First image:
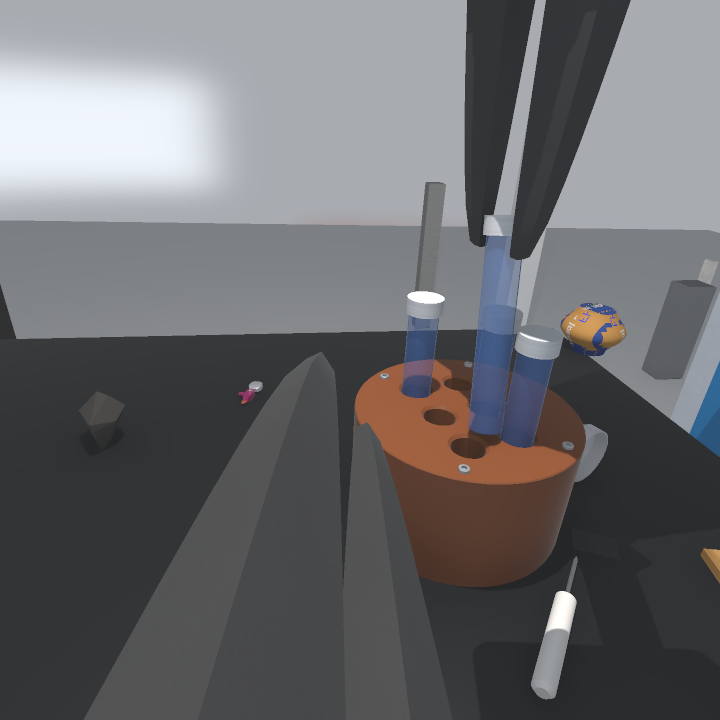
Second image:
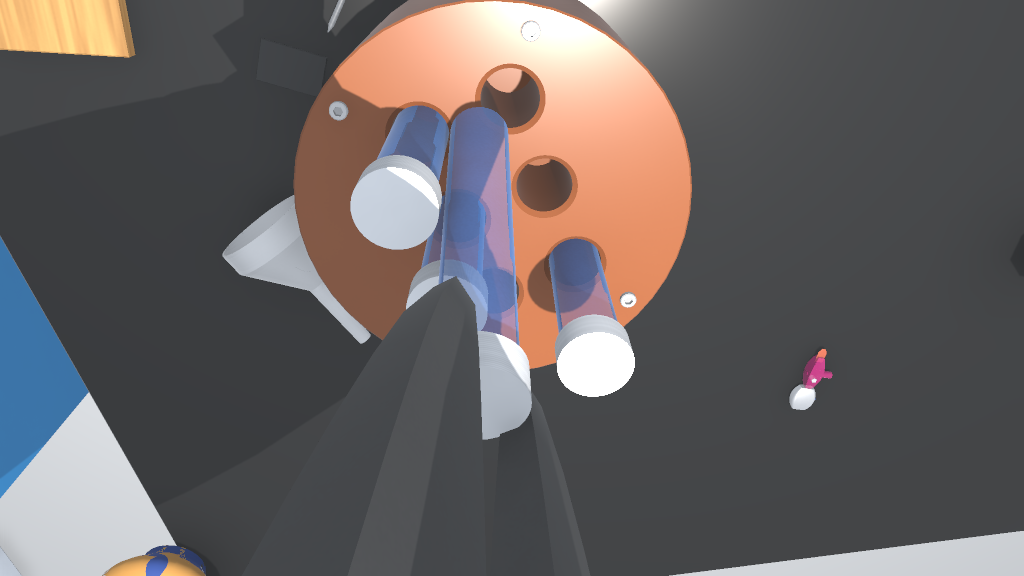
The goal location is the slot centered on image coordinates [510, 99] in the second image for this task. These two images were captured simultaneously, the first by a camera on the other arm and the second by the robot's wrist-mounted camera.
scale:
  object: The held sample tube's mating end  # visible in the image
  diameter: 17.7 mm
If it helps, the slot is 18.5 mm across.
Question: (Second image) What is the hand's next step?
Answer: Tilt the held sample tube's tail end 11 deg up in the image, pivoting on its tip. Move the held sample tube 10 mm right and 9 mm up in the image. Then push it straight in.
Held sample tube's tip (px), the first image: (484, 429)
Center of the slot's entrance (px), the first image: (468, 445)
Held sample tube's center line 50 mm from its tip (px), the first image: (494, 337)
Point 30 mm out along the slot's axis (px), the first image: (477, 396)
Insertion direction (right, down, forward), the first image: [-0.04, 0.89, 0.44]
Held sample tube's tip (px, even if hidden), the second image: (479, 132)
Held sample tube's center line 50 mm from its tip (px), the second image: (478, 225)
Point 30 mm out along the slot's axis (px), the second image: (511, 127)
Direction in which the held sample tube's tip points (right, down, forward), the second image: [-0.03, -0.64, 0.77]
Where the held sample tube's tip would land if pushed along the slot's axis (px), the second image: (479, 127)
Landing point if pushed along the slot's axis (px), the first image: (483, 436)
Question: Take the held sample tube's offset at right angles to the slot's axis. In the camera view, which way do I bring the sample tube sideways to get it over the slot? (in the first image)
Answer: To the left
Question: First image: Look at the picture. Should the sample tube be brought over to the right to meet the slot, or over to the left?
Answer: left
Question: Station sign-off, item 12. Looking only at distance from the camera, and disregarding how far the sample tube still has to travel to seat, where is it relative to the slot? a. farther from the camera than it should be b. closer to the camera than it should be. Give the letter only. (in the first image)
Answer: a
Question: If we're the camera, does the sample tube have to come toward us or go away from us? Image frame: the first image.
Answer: toward us
